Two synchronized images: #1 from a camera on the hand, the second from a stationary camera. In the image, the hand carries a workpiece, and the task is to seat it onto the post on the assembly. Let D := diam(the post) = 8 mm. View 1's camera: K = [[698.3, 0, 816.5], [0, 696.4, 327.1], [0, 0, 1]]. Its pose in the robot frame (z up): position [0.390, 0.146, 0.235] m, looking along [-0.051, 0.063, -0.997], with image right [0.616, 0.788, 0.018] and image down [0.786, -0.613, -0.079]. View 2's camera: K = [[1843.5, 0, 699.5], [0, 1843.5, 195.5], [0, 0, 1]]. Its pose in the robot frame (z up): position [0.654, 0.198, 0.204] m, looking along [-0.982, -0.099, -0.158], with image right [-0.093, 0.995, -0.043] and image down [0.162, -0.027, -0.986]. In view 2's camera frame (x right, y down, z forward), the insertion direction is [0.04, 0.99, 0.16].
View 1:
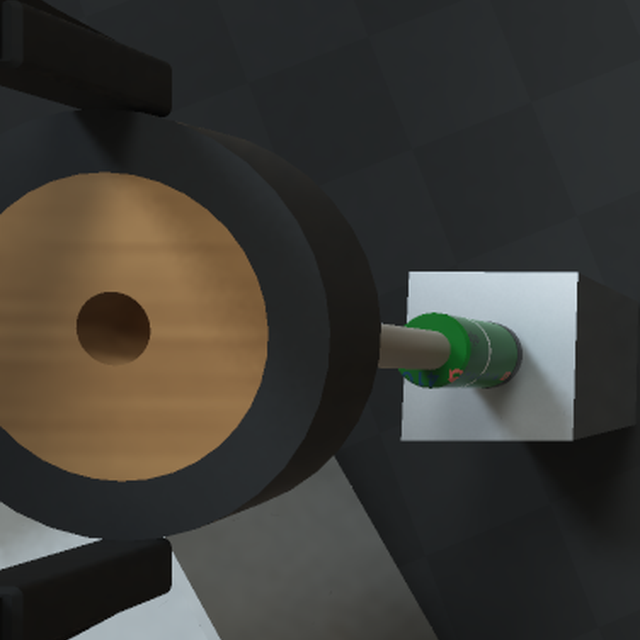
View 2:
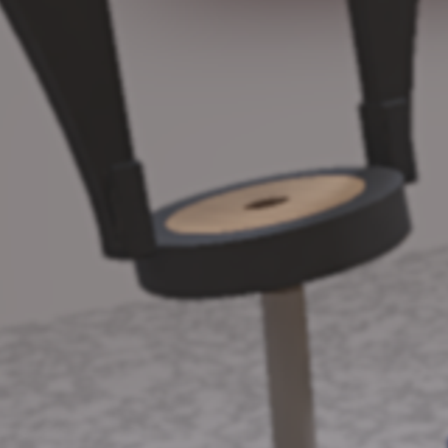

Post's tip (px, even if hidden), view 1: [242, 333]
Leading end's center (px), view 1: [192, 323]
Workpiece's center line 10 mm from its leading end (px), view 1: [114, 328]
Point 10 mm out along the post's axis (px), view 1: [176, 328]
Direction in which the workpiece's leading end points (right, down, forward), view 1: [0.00, -0.06, 1.00]
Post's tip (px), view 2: [282, 289]
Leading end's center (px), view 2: [278, 256]
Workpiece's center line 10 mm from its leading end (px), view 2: [266, 203]
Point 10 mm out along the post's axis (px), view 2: [278, 234]
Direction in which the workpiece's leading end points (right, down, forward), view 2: [0.15, 0.96, 0.24]
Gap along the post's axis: 6 mm
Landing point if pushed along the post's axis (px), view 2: [280, 287]
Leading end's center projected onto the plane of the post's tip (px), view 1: [228, 327]
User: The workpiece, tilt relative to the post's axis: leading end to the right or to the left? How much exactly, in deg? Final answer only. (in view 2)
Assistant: 7° right
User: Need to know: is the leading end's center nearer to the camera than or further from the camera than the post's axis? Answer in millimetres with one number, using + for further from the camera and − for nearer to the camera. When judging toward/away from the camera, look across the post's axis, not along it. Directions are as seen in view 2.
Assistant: 2
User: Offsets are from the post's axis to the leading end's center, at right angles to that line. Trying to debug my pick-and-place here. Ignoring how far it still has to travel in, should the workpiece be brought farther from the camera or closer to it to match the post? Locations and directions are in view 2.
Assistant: Closer
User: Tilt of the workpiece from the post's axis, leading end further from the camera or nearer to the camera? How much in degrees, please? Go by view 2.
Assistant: 3° further
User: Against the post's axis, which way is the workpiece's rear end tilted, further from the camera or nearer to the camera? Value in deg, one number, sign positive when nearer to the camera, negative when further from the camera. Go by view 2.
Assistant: 3
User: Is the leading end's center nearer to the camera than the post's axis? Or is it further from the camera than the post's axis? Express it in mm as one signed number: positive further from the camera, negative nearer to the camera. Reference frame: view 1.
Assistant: 2
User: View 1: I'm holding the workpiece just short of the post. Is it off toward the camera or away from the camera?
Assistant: It's off away from the camera.
